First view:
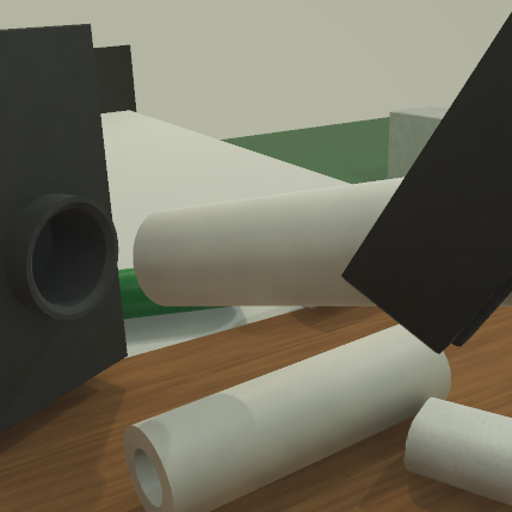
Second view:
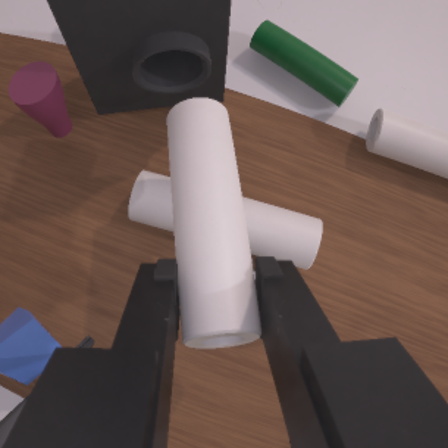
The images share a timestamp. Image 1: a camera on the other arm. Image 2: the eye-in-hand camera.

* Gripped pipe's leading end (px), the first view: (166, 258)
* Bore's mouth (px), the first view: (75, 259)
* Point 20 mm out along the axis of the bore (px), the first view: (124, 269)
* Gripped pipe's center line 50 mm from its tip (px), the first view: (327, 247)
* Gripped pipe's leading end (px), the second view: (197, 118)
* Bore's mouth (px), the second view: (172, 72)
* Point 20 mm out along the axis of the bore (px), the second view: (175, 107)
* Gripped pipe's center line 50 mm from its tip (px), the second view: (209, 218)
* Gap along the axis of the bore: 27.9 mm
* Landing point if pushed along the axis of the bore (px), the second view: (191, 68)
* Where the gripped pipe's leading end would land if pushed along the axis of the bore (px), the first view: (97, 245)
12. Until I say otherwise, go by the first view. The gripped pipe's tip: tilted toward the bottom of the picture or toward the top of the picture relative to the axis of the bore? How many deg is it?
Down, 11°
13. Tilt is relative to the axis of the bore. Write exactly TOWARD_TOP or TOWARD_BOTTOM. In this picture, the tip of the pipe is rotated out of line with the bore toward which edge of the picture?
TOWARD_BOTTOM
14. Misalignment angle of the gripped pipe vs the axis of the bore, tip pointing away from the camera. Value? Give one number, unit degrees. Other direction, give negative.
5
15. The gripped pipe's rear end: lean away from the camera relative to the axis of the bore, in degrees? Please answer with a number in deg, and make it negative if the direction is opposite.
-5
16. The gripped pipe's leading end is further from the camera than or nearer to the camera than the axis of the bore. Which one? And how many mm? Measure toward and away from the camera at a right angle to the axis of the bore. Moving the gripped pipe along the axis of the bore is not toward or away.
Further, 7.8 mm
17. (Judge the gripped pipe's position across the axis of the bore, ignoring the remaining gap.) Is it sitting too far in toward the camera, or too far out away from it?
Too far out away from it
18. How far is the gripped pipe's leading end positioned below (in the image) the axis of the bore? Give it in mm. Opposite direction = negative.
-5.5
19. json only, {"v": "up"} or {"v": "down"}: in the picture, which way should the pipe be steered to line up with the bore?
{"v": "down"}
